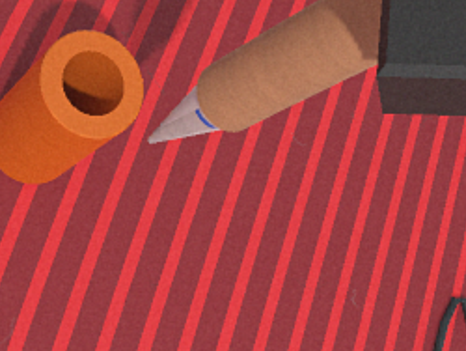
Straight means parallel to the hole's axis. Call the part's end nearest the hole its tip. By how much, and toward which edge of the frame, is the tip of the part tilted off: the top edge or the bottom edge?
2.5° toward the bottom edge
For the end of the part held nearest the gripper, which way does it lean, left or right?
right
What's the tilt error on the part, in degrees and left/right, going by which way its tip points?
4.6° left
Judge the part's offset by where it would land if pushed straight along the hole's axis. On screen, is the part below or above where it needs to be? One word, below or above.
below
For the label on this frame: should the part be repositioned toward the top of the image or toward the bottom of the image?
Top
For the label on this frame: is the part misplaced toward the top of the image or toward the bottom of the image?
Bottom
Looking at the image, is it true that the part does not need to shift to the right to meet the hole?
Yes
